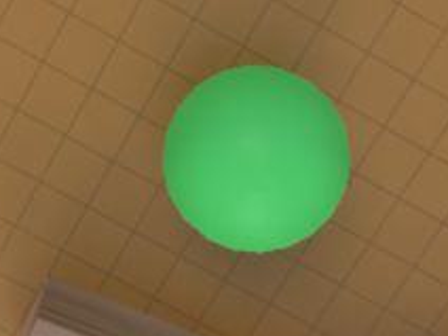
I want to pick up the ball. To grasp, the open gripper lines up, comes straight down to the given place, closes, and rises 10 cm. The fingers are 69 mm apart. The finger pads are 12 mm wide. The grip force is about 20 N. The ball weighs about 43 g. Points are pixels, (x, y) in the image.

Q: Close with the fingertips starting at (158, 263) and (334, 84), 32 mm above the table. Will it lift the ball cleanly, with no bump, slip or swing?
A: Yes
